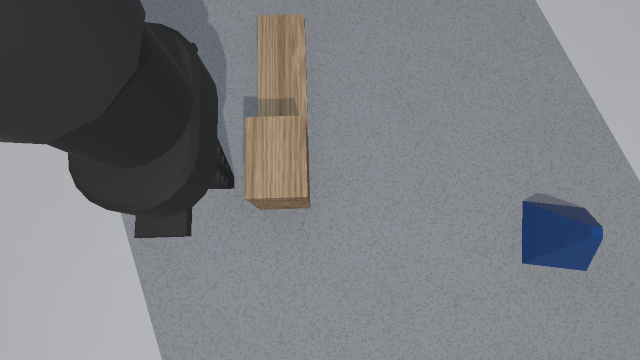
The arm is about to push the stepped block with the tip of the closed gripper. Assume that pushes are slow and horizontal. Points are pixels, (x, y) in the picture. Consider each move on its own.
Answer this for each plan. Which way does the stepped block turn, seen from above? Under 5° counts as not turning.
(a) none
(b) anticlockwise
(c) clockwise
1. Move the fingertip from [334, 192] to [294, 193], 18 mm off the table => c
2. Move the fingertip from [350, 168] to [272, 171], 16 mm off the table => c
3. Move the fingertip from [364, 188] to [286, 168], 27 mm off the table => c
